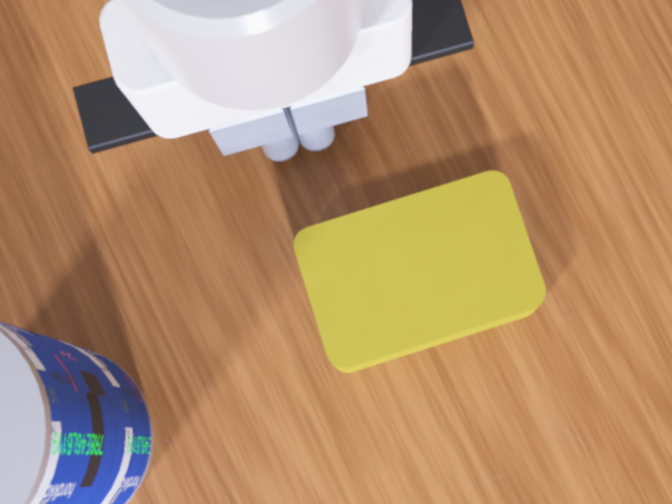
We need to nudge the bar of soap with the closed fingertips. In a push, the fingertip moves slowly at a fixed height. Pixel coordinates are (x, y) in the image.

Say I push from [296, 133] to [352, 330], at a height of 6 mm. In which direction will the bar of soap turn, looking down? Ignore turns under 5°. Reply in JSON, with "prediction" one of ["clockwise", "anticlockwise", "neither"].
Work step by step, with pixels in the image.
In the image, it goes mostly down.
The center of mass is at [418, 273].
The push's line passes left of the center of mass.
Pushing down, left of the center of mass, turns it counterclockwise.
Answer: {"prediction": "anticlockwise"}
